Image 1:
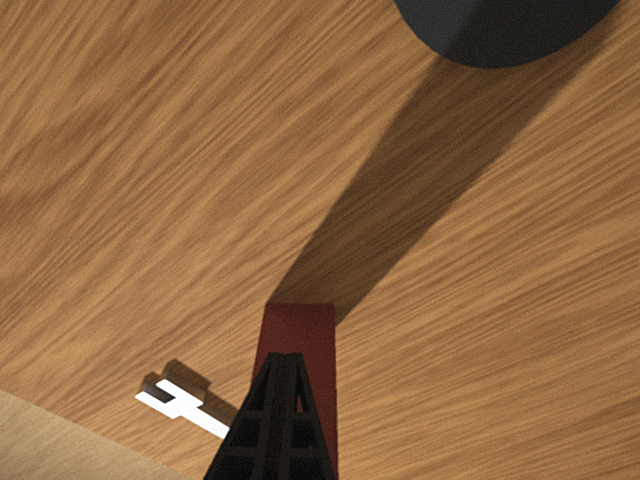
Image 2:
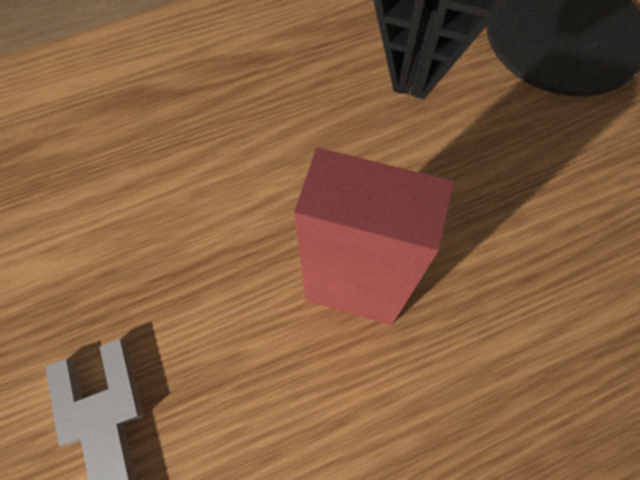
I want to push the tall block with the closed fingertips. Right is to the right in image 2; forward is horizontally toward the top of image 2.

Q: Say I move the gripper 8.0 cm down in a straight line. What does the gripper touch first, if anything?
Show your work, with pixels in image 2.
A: Path of the gripper's tip: (414, 77) to (385, 189)
Height above the table: 7.5 cm to -0.5 cm
After 7.6 cm, a finger hits the table at (394, 172).
Answer: The table
